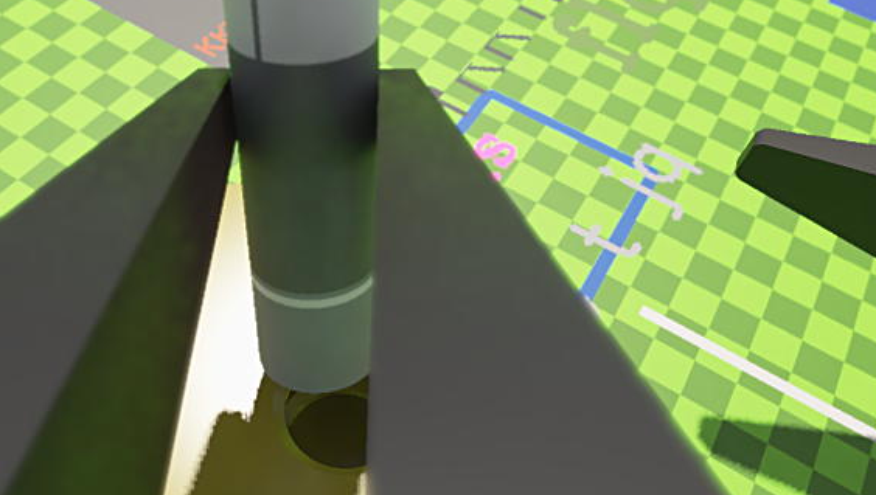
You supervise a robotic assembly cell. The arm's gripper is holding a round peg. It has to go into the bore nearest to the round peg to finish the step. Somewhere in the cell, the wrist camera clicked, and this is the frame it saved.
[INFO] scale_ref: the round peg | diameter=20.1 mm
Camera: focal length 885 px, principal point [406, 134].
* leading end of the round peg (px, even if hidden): [320, 354]
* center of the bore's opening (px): [346, 402]
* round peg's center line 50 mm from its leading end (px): [306, 88]
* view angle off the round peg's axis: 45.3°
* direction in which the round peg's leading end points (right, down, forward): [-0.01, 0.86, 0.51]
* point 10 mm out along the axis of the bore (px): [348, 375]
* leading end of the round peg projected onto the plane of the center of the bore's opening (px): [319, 370]
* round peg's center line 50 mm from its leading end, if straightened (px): [328, 161]

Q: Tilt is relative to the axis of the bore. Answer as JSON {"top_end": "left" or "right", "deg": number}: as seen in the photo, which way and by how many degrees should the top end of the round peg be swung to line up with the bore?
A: {"top_end": "right", "deg": 4.6}

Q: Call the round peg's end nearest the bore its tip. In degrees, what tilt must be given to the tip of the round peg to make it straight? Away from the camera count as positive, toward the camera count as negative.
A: +17.1°

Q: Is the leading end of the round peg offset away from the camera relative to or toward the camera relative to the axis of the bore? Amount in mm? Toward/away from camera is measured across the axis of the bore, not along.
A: away, 6 mm
